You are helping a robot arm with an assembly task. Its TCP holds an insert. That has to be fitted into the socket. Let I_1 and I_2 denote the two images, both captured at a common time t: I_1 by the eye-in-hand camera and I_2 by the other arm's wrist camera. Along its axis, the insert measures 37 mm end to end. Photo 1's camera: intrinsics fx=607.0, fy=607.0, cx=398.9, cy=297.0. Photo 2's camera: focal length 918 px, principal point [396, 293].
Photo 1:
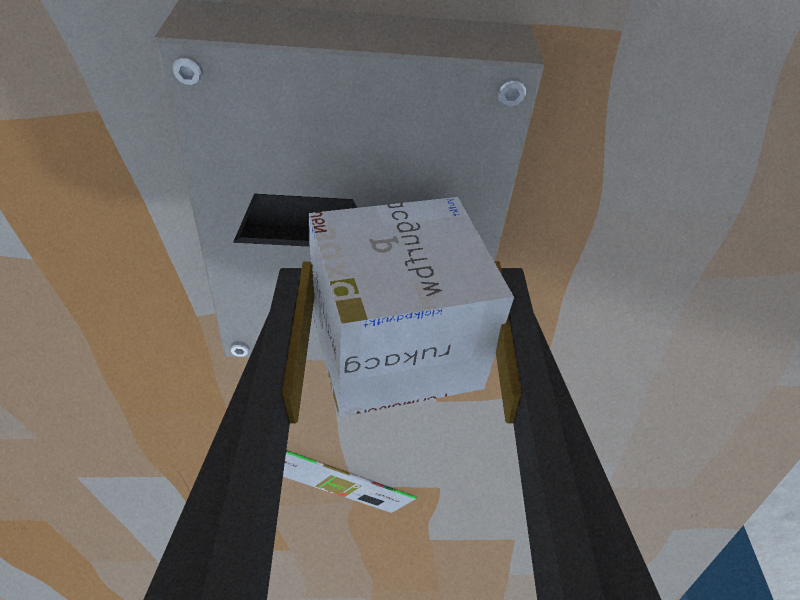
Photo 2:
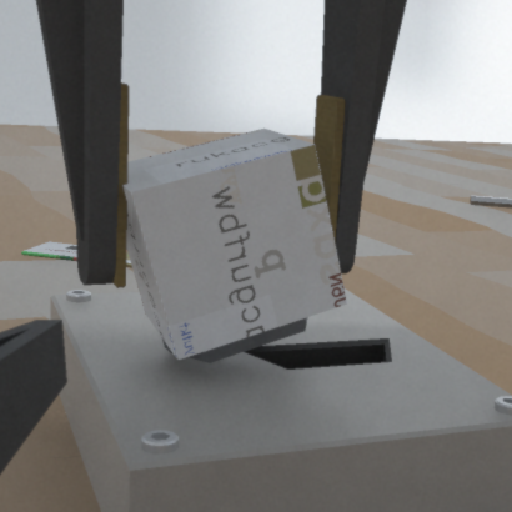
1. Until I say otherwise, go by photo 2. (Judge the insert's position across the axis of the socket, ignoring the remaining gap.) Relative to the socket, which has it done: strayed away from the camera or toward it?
toward
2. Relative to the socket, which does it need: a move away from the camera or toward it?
away
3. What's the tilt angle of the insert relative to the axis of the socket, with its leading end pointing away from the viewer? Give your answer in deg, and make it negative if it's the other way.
5
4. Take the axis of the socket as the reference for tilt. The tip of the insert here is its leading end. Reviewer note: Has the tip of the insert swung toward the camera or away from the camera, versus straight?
The tip has swung 5° away from the camera.
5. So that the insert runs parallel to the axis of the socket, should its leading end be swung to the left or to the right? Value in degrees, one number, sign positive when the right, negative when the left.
-15
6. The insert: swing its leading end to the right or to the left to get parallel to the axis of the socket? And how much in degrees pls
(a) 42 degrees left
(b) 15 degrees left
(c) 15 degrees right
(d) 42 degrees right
b
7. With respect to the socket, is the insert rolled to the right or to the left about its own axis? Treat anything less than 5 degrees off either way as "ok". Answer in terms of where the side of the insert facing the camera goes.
ok
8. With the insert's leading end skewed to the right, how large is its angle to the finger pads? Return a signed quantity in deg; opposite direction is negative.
16
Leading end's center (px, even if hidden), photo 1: [374, 238]
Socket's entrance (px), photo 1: [305, 222]
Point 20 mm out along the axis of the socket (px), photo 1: [295, 281]
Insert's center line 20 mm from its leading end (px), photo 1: [397, 299]
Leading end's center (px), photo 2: [249, 338]
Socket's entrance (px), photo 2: [327, 353]
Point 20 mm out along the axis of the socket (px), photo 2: [334, 259]
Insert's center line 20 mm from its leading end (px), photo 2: [226, 243]
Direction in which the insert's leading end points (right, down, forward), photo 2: [0.17, 0.92, 0.35]
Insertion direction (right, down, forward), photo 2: [-0.09, 0.97, 0.24]
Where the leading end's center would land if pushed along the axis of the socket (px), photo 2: [248, 358]
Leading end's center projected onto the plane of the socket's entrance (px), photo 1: [375, 227]
